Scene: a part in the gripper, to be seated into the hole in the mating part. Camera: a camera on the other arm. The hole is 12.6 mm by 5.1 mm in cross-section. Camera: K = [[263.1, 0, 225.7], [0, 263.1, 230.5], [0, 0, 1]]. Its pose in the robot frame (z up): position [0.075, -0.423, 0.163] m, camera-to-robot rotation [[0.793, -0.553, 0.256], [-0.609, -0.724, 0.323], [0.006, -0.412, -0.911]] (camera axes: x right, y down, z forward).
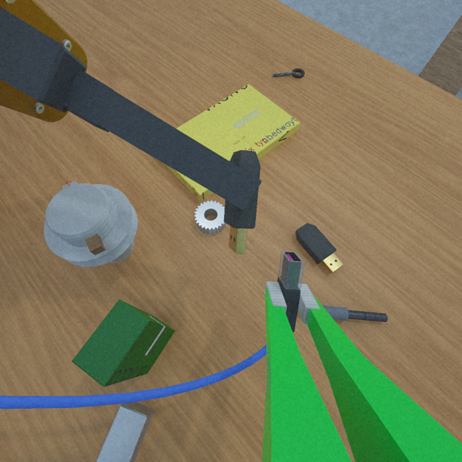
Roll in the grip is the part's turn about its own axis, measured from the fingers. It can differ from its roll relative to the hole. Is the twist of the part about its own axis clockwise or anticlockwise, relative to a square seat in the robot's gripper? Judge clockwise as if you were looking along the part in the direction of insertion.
anticlockwise
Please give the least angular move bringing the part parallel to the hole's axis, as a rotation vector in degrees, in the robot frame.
[3, -3, 0]
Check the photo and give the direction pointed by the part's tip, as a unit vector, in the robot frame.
[-0.55, -0.61, -0.57]
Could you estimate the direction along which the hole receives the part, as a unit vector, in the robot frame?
[-0.53, -0.58, -0.62]
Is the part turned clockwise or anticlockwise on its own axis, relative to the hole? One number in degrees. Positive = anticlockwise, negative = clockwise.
14
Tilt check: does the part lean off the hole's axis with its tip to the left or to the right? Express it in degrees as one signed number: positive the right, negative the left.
1
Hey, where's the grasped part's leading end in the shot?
[236, 250]
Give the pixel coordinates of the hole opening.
[292, 256]
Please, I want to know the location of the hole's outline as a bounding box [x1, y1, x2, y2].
[283, 251, 301, 261]
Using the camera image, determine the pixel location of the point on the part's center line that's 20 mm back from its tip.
[239, 207]
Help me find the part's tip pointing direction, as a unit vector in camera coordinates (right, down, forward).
[-0.07, 0.98, 0.18]
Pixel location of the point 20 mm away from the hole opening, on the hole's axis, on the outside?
[298, 214]
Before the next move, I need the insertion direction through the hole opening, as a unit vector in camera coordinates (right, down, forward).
[-0.07, 0.97, 0.25]
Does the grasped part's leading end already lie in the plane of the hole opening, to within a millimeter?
yes
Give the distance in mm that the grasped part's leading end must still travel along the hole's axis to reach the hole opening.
0.8 mm
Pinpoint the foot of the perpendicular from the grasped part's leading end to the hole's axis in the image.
[292, 254]
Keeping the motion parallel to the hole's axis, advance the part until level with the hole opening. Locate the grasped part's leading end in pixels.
[236, 251]
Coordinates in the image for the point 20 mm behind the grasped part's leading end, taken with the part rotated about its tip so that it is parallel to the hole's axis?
[240, 208]
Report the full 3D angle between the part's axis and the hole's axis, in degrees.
4
